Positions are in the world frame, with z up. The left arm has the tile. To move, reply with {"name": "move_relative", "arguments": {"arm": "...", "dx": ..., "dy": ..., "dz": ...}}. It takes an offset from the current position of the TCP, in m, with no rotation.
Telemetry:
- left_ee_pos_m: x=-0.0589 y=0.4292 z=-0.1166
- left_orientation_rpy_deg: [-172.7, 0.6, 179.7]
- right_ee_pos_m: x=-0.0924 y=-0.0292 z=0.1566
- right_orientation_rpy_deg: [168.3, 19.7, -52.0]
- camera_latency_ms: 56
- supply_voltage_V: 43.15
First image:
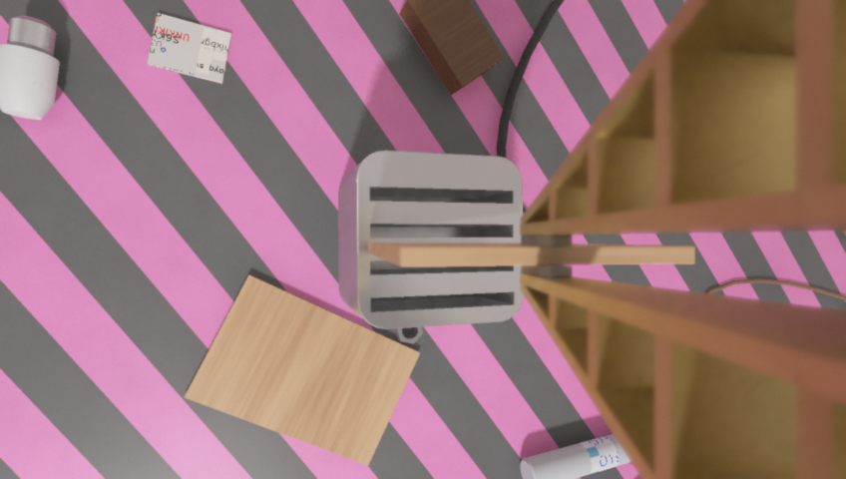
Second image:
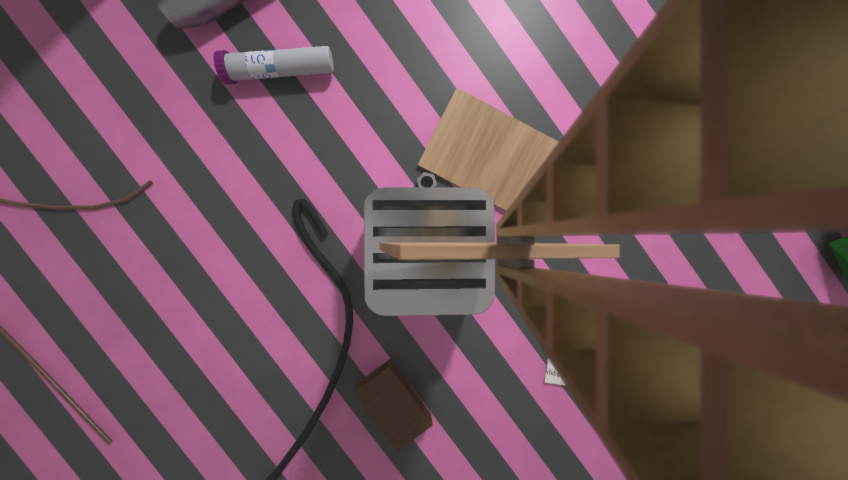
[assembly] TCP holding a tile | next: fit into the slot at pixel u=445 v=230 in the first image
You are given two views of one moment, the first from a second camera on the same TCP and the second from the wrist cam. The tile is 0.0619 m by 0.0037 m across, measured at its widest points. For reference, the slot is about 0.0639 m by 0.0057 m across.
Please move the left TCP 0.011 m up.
{"name": "move_relative", "arguments": {"arm": "left", "dx": 0.0000, "dy": 0.0000, "dz": 0.0110}}
